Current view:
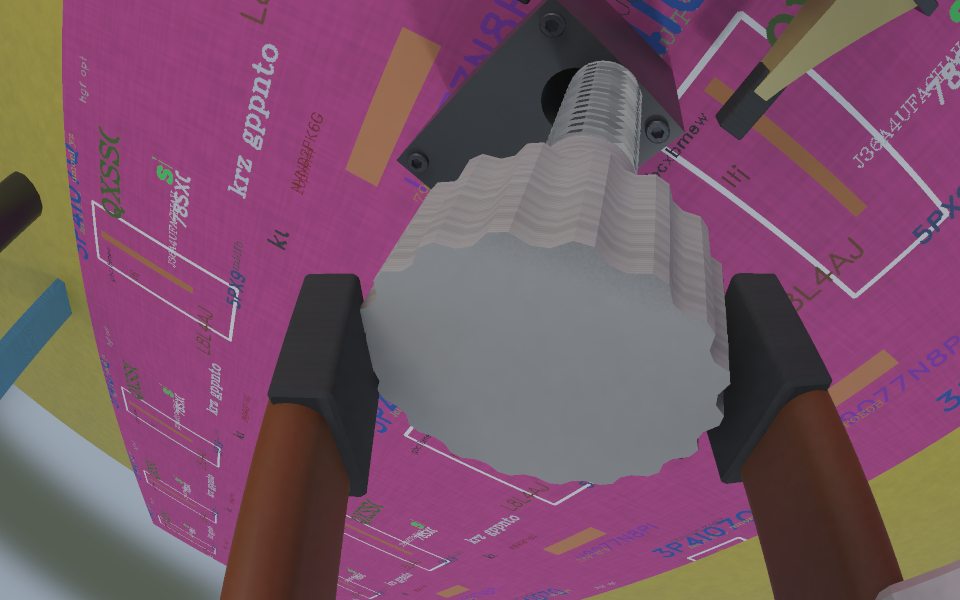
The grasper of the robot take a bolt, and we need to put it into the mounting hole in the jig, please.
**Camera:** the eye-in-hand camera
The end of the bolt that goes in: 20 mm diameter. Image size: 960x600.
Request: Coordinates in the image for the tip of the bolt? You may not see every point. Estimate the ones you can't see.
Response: [605, 93]

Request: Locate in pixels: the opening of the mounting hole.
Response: [578, 103]

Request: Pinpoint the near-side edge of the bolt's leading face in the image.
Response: [611, 63]

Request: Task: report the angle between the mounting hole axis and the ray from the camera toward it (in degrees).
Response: 22°

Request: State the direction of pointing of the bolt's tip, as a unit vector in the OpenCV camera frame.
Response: [0.27, -0.67, 0.69]

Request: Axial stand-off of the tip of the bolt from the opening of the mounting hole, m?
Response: 0.002 m

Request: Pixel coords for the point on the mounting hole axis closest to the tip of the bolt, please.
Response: [577, 106]

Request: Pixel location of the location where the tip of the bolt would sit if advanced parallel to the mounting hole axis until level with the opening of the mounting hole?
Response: [605, 90]

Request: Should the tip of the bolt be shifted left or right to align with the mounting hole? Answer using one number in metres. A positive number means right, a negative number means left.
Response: -0.007

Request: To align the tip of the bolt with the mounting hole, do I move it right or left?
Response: Left

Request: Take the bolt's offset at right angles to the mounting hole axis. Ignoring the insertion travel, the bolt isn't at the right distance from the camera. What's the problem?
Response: It's too close to the camera.

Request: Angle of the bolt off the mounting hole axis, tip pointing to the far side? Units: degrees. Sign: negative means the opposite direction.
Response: -2

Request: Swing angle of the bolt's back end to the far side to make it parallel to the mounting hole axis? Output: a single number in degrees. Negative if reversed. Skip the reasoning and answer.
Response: -2
